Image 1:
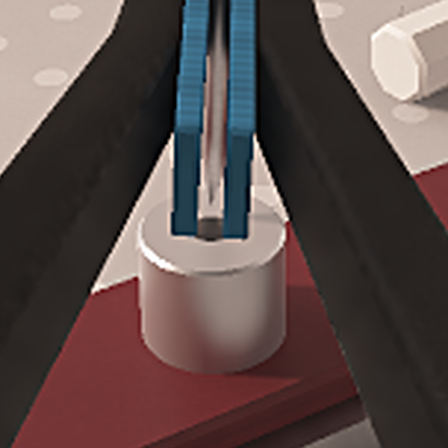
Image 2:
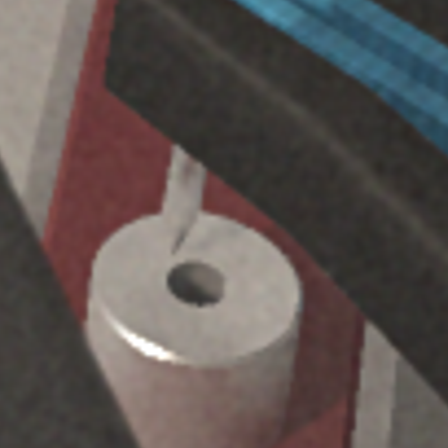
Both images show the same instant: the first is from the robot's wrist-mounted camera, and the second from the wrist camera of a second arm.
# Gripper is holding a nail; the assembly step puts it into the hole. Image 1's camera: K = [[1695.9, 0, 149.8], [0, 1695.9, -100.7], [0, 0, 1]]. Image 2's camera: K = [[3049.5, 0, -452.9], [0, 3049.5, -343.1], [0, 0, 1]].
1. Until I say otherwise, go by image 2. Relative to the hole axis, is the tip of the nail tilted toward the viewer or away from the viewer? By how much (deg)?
3° toward
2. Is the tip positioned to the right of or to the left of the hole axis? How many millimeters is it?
2 mm left
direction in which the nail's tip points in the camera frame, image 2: [-0.02, 0.83, 0.55]
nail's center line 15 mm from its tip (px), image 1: (216, 81)
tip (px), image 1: (211, 203)
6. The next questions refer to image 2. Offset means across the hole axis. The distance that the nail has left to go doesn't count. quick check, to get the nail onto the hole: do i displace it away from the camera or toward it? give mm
toward the camera, 1 mm
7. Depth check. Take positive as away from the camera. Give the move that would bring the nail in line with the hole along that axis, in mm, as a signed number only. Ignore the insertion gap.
-1
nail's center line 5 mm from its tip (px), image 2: (182, 203)
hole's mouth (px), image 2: (197, 283)
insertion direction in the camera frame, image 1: [0.04, 0.91, 0.40]
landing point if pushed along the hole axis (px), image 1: (211, 215)
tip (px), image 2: (172, 252)
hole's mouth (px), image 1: (211, 228)
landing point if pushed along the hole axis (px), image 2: (171, 266)
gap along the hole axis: 1 mm
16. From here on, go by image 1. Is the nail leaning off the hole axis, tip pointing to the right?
no
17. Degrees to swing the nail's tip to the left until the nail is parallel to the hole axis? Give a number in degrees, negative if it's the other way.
-4
